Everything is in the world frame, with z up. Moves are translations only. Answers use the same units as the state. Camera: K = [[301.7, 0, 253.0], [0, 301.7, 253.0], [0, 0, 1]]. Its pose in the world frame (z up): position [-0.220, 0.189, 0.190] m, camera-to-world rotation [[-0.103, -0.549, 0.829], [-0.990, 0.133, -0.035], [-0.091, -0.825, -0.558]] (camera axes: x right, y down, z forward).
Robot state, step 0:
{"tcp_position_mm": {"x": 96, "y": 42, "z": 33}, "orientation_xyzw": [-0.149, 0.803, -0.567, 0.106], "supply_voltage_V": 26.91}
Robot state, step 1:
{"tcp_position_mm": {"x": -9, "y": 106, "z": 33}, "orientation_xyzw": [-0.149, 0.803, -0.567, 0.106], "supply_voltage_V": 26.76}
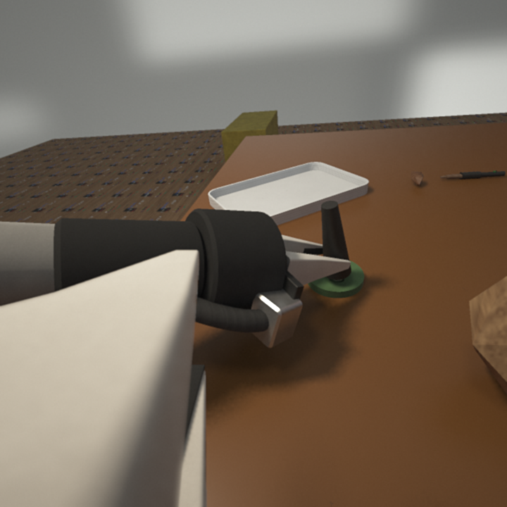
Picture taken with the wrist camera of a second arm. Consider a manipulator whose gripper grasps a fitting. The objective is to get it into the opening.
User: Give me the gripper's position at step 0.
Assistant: {"x": 96, "y": 42, "z": 33}

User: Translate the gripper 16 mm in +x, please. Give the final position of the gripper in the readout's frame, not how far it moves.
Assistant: {"x": 7, "y": 106, "z": 33}
